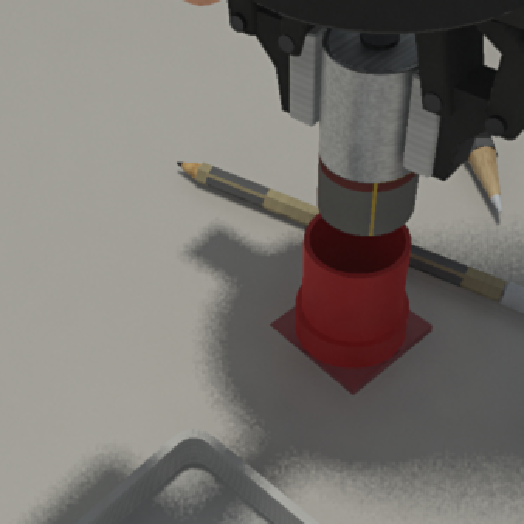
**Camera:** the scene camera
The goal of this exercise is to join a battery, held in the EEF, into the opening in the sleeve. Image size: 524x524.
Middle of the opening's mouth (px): (357, 239)
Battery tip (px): (365, 202)
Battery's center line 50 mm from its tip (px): (379, 39)
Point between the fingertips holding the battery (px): (371, 132)
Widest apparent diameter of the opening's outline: 97 px
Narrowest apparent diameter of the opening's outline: 67 px
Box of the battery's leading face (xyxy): [317, 171, 414, 236]
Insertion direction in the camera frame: [0.07, 0.65, 0.76]
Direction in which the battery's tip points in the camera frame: [0.07, 0.65, 0.76]
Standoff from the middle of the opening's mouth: 11 mm
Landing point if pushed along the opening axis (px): (363, 232)
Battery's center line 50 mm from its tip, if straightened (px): (379, 39)
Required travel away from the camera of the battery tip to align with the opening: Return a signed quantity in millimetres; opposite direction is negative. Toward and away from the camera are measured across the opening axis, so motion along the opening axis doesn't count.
-3
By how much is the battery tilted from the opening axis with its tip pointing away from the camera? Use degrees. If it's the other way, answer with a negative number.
0
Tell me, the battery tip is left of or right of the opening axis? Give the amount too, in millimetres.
Right, 1 mm
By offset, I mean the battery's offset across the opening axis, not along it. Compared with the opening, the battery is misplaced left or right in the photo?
Right
